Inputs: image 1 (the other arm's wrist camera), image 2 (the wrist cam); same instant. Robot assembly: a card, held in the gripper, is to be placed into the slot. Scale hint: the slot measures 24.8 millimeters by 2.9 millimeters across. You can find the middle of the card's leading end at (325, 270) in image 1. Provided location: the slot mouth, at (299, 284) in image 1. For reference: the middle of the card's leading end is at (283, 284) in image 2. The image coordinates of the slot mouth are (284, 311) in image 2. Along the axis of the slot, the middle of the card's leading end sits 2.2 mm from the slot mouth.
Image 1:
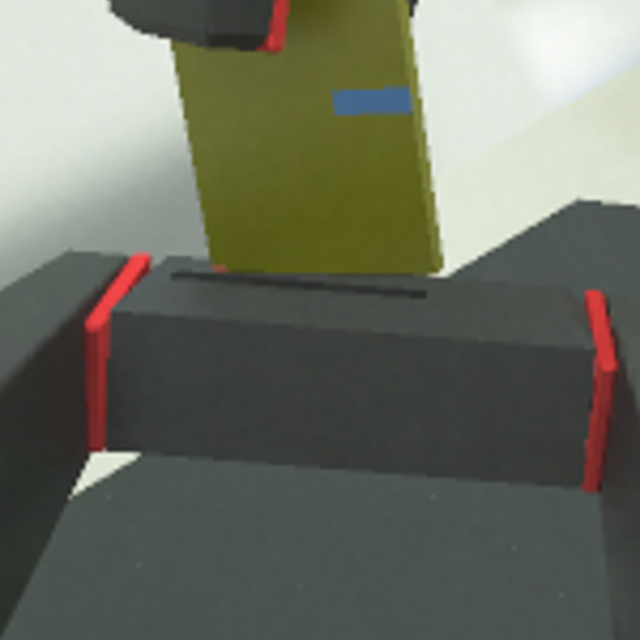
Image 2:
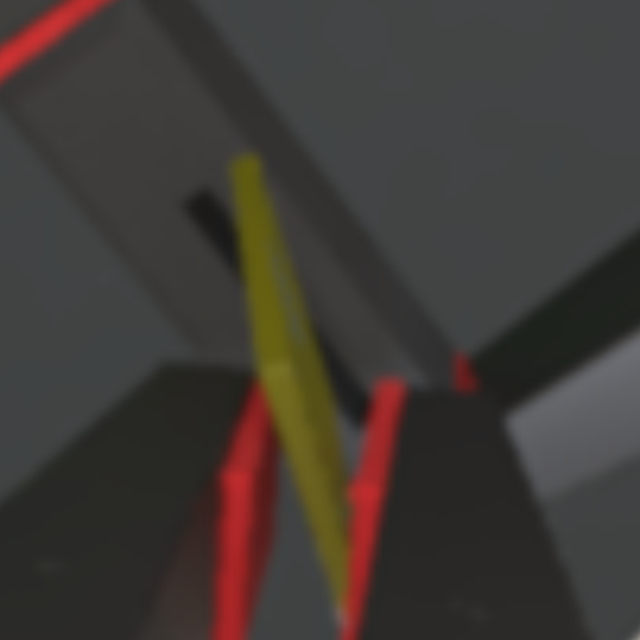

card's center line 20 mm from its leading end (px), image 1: (291, 65)
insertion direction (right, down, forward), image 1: [-0.08, 0.98, 0.17]
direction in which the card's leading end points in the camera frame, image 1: [0.12, 0.96, 0.25]
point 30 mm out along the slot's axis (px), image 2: (238, 484)
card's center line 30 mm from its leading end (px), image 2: (319, 498)
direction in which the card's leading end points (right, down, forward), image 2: [-0.17, -0.46, 0.87]
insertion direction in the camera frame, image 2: [0.02, -0.36, 0.93]
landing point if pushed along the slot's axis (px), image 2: (286, 274)
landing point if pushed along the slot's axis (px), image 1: (323, 292)

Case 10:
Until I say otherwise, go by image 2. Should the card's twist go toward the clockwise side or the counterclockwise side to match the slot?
counterclockwise

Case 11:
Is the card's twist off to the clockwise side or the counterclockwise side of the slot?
clockwise

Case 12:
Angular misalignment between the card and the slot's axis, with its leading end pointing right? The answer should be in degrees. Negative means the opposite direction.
-12

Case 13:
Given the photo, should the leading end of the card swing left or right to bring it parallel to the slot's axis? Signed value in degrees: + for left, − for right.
-12

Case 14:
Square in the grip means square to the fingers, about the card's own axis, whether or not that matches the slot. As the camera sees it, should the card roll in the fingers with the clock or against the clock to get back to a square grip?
with the clock

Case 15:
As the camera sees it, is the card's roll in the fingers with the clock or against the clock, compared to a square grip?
against the clock

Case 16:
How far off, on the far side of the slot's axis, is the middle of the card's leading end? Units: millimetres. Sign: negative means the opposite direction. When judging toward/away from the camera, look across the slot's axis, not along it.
-3

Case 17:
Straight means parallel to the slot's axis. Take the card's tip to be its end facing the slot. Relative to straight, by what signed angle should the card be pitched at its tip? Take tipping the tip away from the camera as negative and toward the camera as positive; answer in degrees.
-4°

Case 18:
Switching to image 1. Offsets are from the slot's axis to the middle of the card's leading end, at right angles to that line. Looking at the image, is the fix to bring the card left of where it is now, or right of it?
The fix is to bring it left.
